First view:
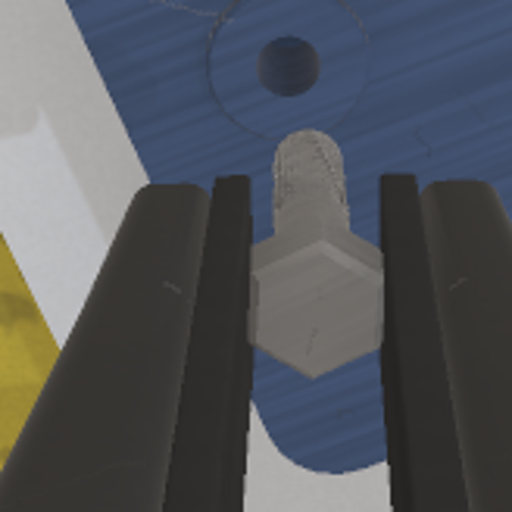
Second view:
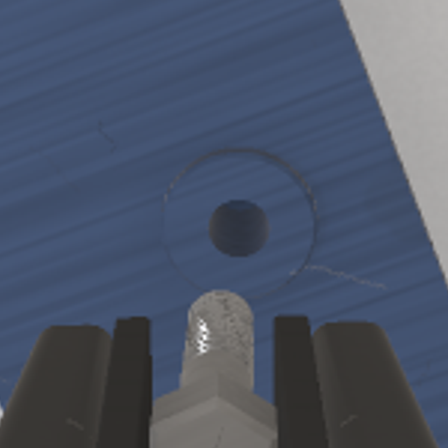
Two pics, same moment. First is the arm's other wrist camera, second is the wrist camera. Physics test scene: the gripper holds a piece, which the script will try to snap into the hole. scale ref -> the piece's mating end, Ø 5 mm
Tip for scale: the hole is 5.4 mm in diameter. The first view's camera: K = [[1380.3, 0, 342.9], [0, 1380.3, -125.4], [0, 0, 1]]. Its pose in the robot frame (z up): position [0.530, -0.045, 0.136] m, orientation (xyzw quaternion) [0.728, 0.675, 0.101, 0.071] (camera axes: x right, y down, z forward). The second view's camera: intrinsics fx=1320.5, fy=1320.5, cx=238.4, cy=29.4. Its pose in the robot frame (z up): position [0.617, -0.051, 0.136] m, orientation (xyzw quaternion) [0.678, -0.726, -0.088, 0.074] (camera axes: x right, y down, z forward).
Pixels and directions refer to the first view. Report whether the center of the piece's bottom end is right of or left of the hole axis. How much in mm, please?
1 mm right
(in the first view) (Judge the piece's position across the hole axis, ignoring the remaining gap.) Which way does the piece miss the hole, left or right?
right
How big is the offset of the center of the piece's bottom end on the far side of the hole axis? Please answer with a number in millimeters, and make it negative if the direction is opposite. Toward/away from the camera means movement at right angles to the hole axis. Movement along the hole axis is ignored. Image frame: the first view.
0
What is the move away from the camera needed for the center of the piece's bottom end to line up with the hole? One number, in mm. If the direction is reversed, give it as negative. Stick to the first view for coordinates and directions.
0
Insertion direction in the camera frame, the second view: [0.01, -0.23, 0.97]
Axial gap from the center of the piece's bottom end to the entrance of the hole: 18 mm
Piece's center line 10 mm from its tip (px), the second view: (216, 384)
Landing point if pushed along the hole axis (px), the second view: (225, 229)
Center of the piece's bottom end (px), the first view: (307, 159)
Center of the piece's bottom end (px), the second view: (220, 319)
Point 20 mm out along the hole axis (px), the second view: (235, 330)
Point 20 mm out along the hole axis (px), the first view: (292, 173)
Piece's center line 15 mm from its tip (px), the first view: (314, 268)
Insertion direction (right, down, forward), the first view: [-0.05, -0.24, 0.97]
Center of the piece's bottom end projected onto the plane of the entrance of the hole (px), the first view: (302, 65)
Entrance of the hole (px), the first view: (288, 66)
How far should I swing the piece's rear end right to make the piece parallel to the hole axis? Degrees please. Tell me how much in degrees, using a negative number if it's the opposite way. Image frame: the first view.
0
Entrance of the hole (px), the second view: (239, 228)
